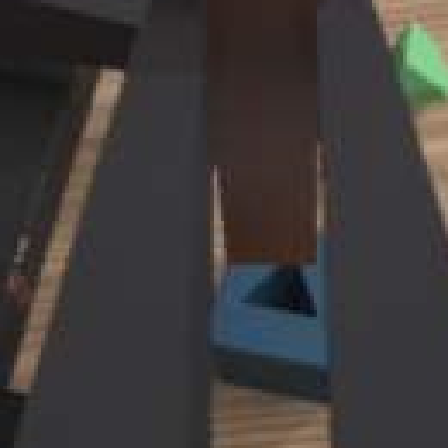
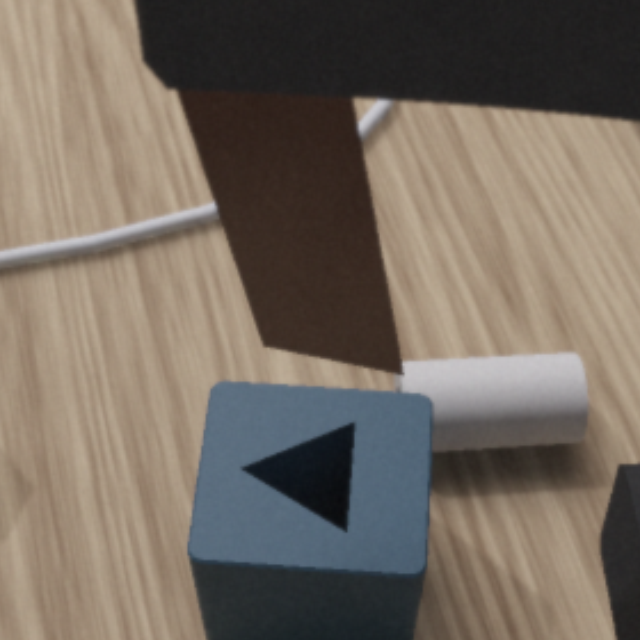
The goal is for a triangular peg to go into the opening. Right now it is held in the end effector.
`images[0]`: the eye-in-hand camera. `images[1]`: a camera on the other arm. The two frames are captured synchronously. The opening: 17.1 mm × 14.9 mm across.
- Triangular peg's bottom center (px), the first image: [271, 243]
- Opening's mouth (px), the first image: [284, 289]
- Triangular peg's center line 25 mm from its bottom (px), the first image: [268, 161]
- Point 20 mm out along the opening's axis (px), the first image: [280, 253]
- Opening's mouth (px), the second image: [314, 473]
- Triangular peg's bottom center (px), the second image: [346, 326]
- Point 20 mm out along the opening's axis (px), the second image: [314, 388]
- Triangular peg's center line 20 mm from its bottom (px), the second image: [317, 202]
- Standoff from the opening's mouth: 32.7 mm
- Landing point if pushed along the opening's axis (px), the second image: [341, 476]
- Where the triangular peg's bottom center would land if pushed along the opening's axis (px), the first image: [279, 304]

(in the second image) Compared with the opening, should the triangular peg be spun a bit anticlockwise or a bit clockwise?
clockwise

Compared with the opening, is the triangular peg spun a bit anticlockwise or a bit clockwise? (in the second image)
anticlockwise

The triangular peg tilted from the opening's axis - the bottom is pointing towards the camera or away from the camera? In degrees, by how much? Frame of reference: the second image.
0°

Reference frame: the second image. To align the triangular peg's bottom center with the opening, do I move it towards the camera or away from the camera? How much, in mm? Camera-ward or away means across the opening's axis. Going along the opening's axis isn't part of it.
0.5 mm away

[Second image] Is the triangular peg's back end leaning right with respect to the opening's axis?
No

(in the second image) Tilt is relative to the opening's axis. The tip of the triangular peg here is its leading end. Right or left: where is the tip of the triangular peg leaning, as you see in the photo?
right
